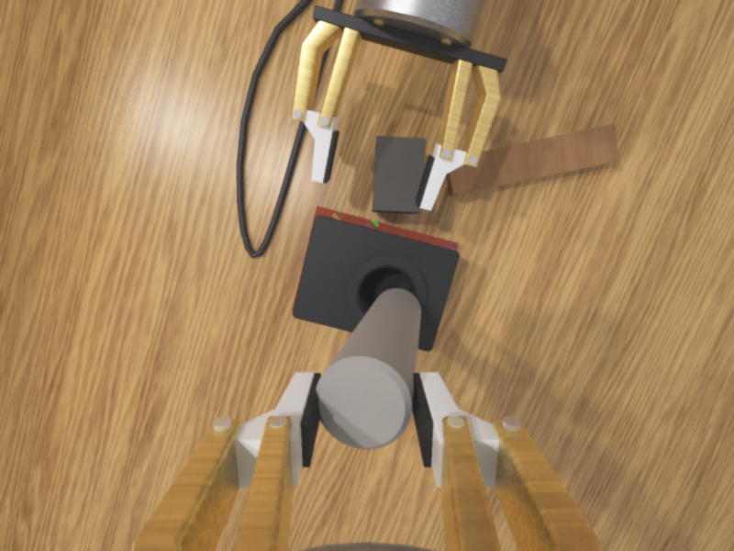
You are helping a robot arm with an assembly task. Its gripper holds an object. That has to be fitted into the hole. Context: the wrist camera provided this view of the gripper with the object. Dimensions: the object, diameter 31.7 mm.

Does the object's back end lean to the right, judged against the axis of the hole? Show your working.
Tip at (397, 311)
50 mm back along its center line: (389, 332)
If it were straight, that would be at (404, 332)
The difference has a component of 15.2 px to the left
At about 1.87 px/mm, that's 15.2 / 1.87 = 8.1 mm
Its back end leans asin(8.1 / 50) = 9° that way, so its tip points to the right
So: No

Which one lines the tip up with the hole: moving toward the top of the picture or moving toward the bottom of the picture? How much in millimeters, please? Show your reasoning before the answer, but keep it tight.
Tip at (397, 311), hole at (386, 295)
Gap along the axis ≈ 2.4 mm
Pushed straight in, it lands at (396, 310)
Its miss has a component of 15.1 px toward the bottom of the picture
Scale that way ≈ 1.46 px/mm
Offset = 15.1 / 1.46 = 10.3 mm
So: Up, 10.3 mm

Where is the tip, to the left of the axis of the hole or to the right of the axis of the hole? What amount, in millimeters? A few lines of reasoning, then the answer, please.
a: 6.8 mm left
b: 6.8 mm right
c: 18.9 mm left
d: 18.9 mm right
Tip at (397, 311), hole at (386, 295)
Gap along the axis ≈ 2.4 mm
Pushed straight in, it lands at (396, 310)
Its miss has a component of 10.2 px to the right
Scale that way ≈ 1.49 px/mm
Offset = 10.2 / 1.49 = 6.8 mm
So: b
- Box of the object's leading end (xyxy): [376, 290, 417, 331]
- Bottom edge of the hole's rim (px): (386, 322)
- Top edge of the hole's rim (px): (387, 268)
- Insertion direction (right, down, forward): [0.00, -0.13, 0.99]
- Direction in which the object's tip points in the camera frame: [0.17, -0.13, 0.98]
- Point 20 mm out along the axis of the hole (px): (388, 301)
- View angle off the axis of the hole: 11°
